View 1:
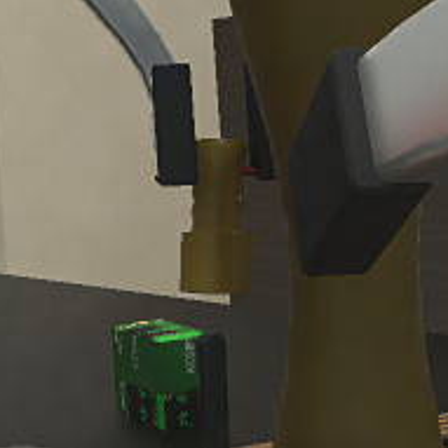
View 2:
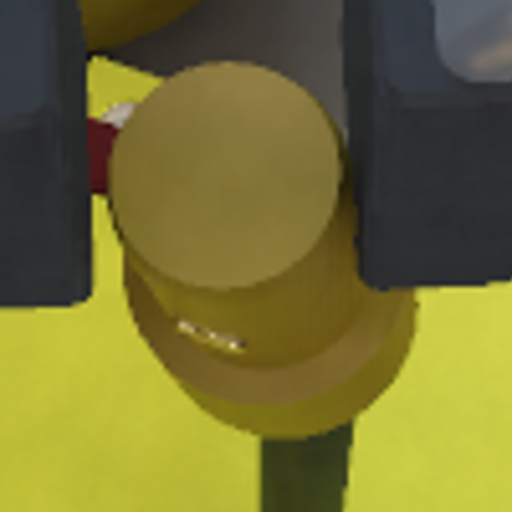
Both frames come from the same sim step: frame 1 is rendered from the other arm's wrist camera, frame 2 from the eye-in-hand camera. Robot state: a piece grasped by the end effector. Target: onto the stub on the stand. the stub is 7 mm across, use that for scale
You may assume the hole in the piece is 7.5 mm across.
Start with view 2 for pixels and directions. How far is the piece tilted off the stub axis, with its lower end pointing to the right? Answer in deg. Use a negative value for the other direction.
5

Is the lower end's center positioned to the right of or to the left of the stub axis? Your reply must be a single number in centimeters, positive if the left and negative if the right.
0.17

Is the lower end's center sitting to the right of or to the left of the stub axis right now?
left

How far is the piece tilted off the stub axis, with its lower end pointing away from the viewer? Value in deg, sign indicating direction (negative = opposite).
6
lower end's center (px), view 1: (215, 292)
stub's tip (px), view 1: (210, 332)
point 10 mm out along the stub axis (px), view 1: (208, 290)
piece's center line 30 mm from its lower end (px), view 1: (219, 161)
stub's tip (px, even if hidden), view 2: (309, 356)
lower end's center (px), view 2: (285, 307)
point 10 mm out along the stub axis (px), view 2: (312, 312)
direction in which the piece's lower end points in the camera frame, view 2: [0.16, 0.17, 0.97]
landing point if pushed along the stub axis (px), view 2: (284, 350)
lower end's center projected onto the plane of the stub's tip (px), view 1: (217, 332)
